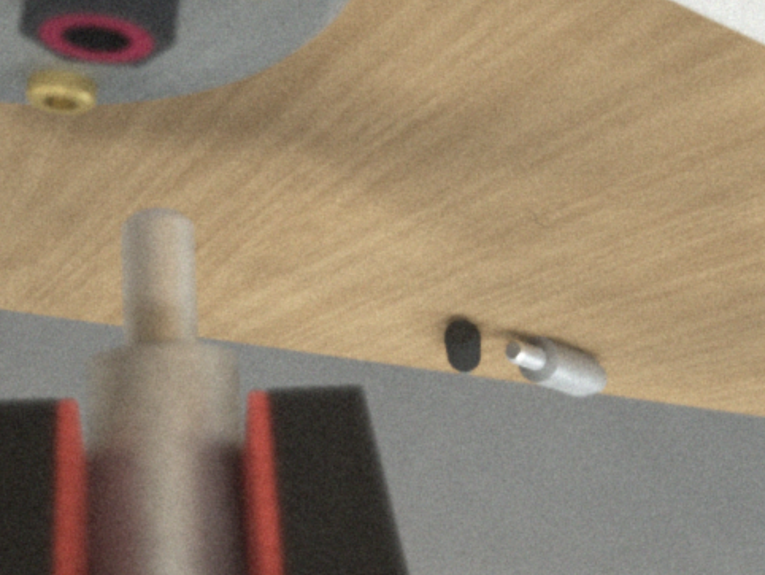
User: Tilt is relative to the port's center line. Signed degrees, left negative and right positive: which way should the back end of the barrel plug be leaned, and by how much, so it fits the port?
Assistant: -7°
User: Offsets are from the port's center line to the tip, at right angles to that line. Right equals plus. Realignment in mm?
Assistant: -6.3 mm
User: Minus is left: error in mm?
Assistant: 6.3 mm
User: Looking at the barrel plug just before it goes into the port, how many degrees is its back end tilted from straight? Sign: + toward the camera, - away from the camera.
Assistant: +3°
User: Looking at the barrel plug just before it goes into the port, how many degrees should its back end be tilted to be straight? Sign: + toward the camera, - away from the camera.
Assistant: -3°
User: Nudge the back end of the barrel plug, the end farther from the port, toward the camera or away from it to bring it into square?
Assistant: Away from it
